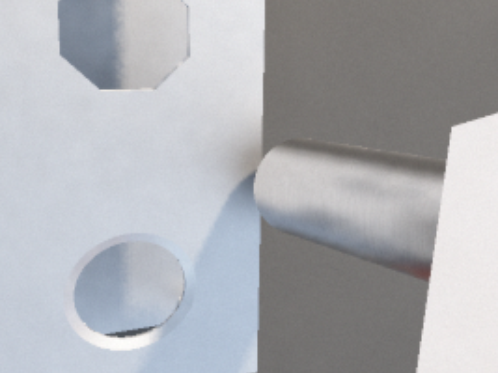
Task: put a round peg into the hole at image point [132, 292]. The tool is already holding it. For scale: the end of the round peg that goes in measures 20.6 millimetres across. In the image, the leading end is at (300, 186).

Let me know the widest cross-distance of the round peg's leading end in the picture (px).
97
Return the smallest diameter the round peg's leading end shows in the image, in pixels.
88
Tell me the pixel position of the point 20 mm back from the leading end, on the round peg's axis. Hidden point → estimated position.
(347, 198)
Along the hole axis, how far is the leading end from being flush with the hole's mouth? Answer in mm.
6.9 mm
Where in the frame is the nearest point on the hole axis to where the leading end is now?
(141, 304)
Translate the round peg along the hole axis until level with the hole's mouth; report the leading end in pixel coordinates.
(287, 178)
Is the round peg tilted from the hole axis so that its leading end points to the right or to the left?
Left
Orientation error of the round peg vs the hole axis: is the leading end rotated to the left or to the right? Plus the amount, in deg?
4.6 degrees left
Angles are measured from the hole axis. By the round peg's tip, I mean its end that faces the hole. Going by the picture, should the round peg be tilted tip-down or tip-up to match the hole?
tip-up
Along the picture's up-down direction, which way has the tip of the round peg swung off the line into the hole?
Downward
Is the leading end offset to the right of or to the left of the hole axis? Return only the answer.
Right
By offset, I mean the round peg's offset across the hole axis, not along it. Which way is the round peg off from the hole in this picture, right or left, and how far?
Right, 34.6 mm
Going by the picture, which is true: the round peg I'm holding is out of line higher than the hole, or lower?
higher
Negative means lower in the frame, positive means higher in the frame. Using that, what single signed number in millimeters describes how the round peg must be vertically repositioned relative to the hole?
-17.5 mm
